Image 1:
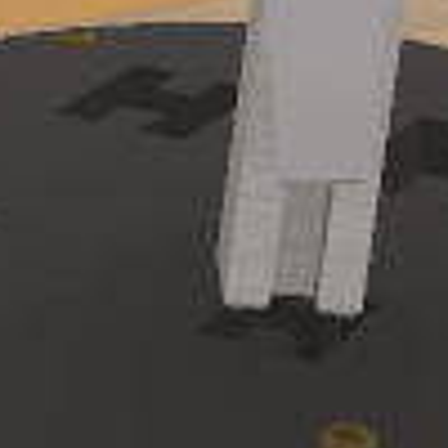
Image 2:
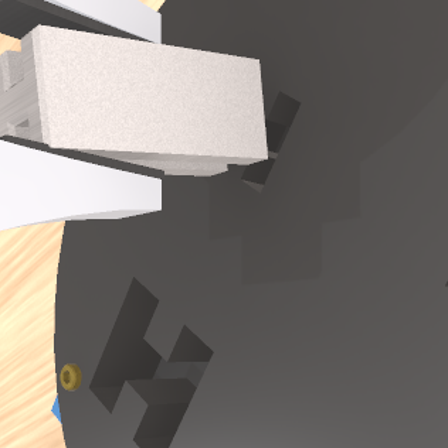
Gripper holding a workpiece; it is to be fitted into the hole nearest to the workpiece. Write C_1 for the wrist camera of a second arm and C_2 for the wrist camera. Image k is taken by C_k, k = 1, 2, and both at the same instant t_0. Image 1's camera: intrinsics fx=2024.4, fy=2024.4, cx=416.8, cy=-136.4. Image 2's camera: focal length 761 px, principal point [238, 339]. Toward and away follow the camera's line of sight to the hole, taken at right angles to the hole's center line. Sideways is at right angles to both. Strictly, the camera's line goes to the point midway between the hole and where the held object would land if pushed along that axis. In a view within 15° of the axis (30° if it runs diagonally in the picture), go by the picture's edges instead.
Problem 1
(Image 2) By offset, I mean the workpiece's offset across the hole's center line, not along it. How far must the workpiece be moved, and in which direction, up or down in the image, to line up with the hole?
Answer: 0.8 mm down
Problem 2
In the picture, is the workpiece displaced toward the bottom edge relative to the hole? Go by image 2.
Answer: No
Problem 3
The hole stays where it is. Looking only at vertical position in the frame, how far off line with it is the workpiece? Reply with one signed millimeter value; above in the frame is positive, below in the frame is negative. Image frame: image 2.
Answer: +0.8 mm
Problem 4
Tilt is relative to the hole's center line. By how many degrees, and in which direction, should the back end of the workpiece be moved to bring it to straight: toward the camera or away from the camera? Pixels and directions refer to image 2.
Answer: 5°, toward the camera
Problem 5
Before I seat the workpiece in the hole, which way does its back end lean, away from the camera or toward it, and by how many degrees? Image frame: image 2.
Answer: Away from the camera, by 5 degrees.
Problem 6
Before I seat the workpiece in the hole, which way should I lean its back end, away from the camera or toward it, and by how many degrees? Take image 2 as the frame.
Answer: Toward the camera, by 5 degrees.
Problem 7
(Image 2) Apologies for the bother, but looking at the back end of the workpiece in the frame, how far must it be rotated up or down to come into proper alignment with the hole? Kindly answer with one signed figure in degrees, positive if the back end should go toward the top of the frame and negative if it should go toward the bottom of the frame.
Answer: +9°
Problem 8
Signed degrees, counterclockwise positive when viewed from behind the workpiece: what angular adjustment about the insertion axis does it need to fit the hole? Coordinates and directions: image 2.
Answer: -34
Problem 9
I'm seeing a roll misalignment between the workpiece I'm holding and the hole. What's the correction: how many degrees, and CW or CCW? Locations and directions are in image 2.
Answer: 34° CW
